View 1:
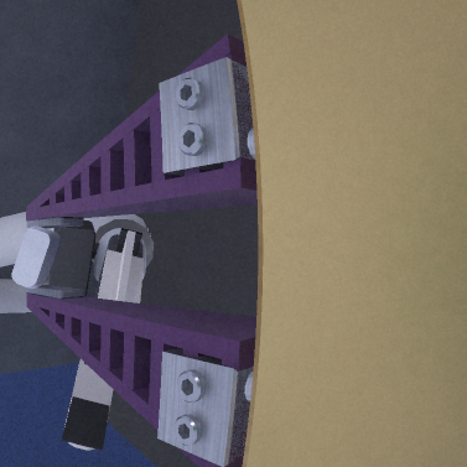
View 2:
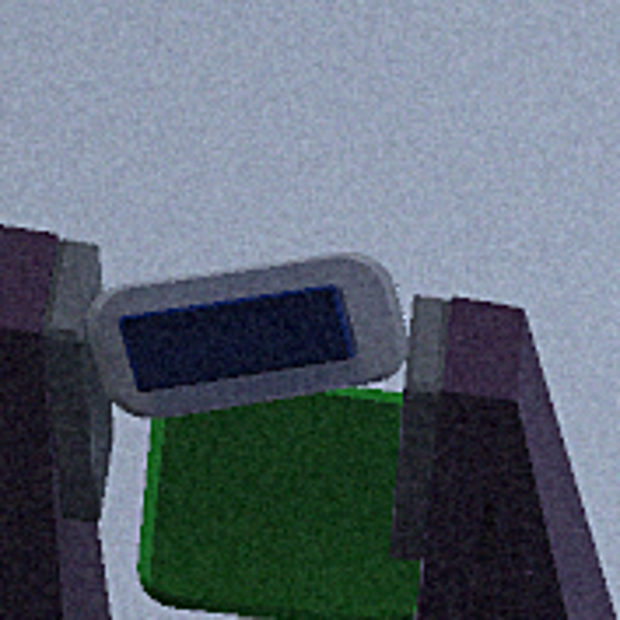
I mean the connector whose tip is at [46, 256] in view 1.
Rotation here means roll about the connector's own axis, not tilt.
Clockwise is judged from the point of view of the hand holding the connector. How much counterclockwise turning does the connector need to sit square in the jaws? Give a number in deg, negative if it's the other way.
18.8
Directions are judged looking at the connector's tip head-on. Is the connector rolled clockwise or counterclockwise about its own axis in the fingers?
counterclockwise
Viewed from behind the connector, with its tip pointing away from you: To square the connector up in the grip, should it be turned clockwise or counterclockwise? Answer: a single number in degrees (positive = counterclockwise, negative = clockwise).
18.8
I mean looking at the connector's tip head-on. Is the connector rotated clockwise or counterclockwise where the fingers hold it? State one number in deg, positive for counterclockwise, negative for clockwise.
18.8
